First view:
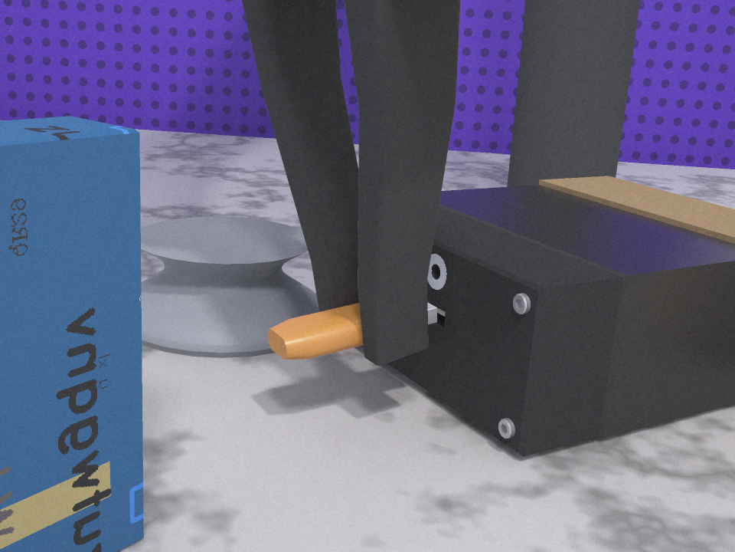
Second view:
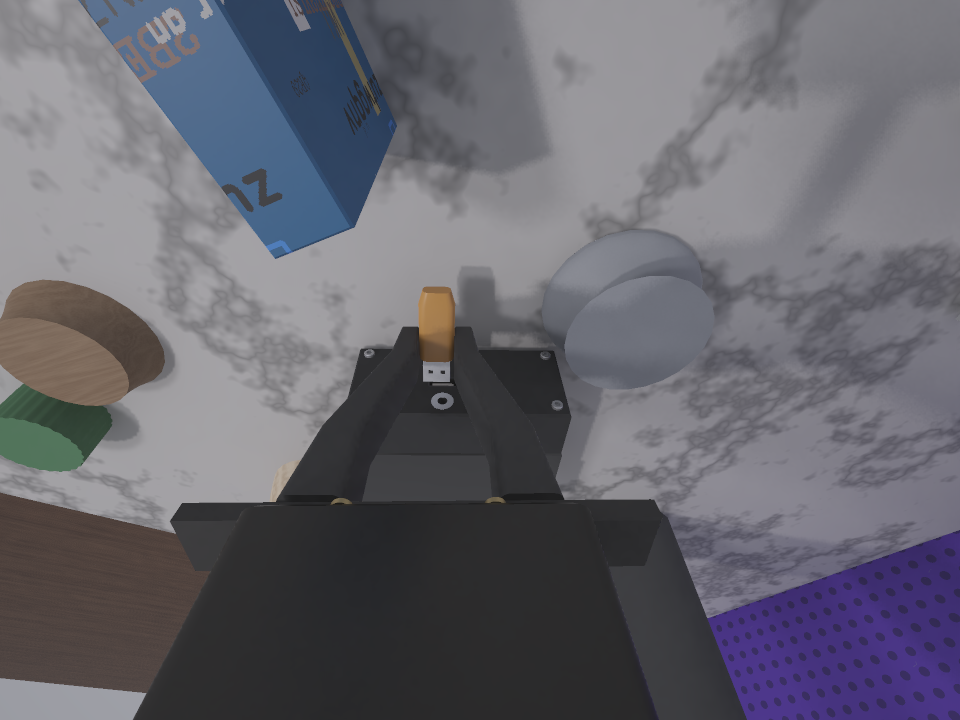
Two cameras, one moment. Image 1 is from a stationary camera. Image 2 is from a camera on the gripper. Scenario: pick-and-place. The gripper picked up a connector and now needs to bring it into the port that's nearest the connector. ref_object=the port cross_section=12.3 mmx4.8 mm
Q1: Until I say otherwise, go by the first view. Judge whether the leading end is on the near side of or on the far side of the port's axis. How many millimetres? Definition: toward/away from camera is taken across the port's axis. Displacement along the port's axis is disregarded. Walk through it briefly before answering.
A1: The first view: leading end at (425, 308), port at (432, 312)
The second view: leading end at (436, 379), port at (443, 382)
Let g be the gap along the axis, d the offset away from the first view's camera, and s the offset downward in the first view
s ≈ -1.4 mm
In the first view it looks 1.8 mm out along the axis: 0.83 g + 0.56 d = 1.8
In the second view it looks -2.8 mm across the axis (right is positive): 0.93 d - 0.36 s = -2.8
Solving: g = 4.6 mm, d = -3.6 mm
Answer: 3.6 mm to the near side

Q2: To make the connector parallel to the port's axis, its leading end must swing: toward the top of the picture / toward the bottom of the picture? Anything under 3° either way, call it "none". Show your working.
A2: Leading end at (425, 308)
30 mm back along its center line: (327, 331)
If it were straight, that would be at (328, 321)
The difference has a component of 9.9 px toward the bottom of the picture
At about 3.91 px/mm, that's 9.9 / 3.91 = 2.5 mm
Its tail end leans asin(2.5 / 30) = 5° that way, so its leading end points toward the top of the picture
Answer: down

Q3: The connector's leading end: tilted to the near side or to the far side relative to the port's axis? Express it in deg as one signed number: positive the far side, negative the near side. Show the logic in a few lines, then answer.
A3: If it were straight, the connector would be seen about 56° from end-on
It's seen about 59° from end-on
Its tail end leans 59 - 56 = 3° to the far side, so its leading end points to the near side
Answer: -3
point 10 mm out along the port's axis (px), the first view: (402, 316)
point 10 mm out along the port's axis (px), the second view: (442, 366)
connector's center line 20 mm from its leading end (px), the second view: (436, 341)
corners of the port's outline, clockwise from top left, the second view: (429, 378), (456, 378), (456, 385), (429, 385)
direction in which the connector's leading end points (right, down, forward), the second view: [-0.04, 0.81, 0.58]
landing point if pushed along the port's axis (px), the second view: (436, 386)
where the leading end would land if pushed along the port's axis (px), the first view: (438, 306)
